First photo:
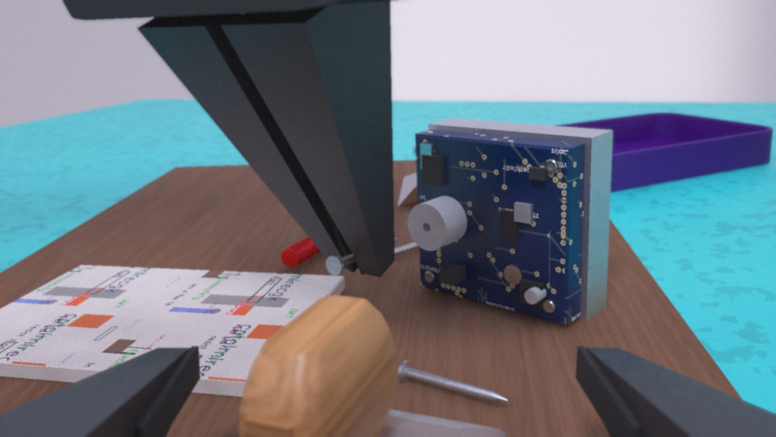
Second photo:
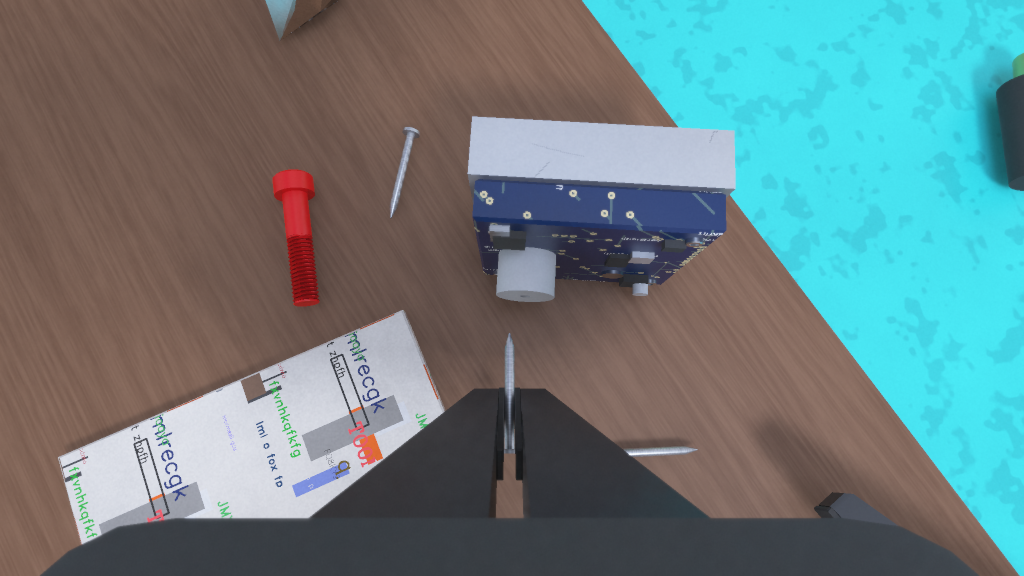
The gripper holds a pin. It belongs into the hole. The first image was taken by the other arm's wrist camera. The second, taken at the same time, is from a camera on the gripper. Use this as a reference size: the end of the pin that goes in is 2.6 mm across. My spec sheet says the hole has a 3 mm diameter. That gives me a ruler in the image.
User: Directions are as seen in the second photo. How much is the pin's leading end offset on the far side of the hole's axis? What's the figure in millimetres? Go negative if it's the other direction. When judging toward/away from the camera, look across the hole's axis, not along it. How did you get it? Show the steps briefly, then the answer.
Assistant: The second photo: tip at (509, 333), hole at (525, 296)
The first photo: tip at (398, 238), hole at (426, 227)
Let g be the gap along the axis, d the offset away from the second photo's camera, and s the offset to the right in the second photo
s ≈ -3.6 mm
In the second photo it looks 10.0 mm out along the axis: 0.98 g + 0.19 d = 10.0
In the first photo it looks 0.0 mm across the axis (down is positive): 0.9 d + 0.44 s = 0.0
Solving: g = 9.9 mm, d = 1.8 mm
So: +1.8
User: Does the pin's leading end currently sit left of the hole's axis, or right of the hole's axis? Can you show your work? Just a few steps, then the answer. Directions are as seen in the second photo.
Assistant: Tip at (509, 333), hole at (525, 296)
Gap along the axis ≈ 9.9 mm
Pushed straight in, it lands at (511, 296)
Its miss has a component of 13.4 px left
Scale that way ≈ 3.7 px/mm
Offset = 13.4 / 3.7 = 3.6 mm
So: left
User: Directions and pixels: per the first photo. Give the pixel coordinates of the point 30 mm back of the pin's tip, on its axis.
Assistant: (336, 264)
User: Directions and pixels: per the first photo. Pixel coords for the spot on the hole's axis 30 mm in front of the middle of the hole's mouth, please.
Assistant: (363, 252)
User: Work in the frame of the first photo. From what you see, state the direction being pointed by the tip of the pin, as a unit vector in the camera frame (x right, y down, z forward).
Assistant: [0.61, -0.23, 0.76]
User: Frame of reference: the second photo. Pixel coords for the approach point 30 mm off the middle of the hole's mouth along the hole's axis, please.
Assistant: (518, 410)
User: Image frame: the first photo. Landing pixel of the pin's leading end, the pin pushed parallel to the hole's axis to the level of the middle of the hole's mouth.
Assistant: (417, 230)
